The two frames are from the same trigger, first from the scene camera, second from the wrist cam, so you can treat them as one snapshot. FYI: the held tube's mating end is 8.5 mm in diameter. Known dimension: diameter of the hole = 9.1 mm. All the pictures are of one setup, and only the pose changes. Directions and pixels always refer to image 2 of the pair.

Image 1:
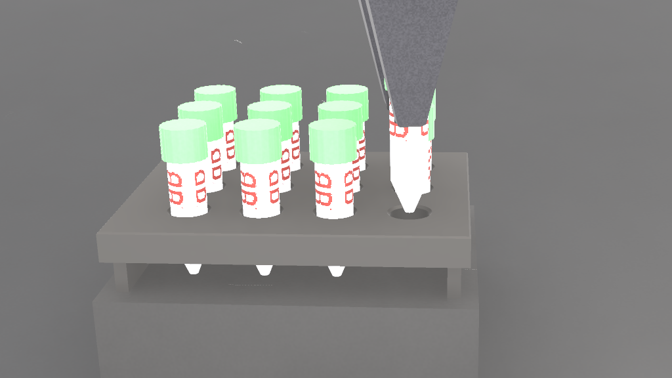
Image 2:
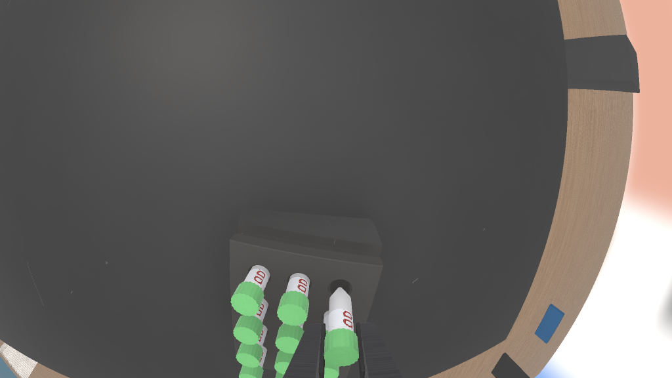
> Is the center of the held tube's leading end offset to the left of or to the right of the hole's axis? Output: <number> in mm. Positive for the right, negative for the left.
0.0

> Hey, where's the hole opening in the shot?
(339, 289)

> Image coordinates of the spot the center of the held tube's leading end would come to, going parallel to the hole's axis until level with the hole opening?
(339, 289)

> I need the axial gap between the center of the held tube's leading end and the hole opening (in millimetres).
0.1 mm

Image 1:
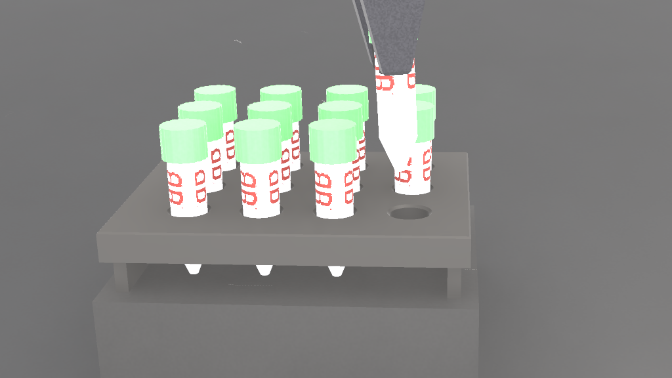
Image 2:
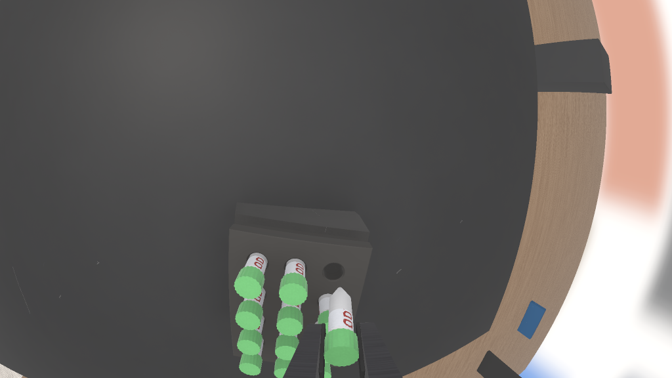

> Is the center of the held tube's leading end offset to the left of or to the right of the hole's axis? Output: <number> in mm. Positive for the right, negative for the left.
1.3

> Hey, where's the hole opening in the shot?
(333, 272)

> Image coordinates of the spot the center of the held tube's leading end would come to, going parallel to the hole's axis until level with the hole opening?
(337, 276)

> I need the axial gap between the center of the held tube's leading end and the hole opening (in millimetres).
10.5 mm
